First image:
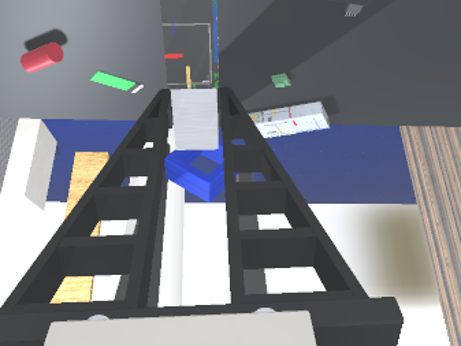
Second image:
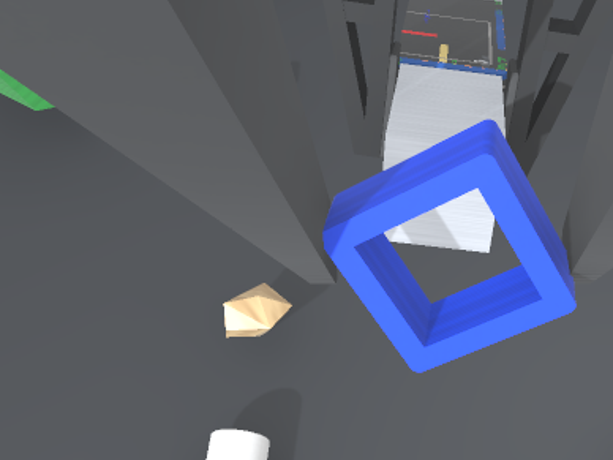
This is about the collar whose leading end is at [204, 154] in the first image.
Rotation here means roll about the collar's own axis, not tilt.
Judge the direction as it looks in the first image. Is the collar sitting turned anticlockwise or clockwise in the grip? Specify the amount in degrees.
29° clockwise

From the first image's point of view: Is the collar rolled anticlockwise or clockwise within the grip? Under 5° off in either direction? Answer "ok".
clockwise

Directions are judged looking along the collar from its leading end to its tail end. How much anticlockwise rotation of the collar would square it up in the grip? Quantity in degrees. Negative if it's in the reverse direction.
29

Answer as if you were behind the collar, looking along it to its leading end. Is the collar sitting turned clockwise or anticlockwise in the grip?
anticlockwise
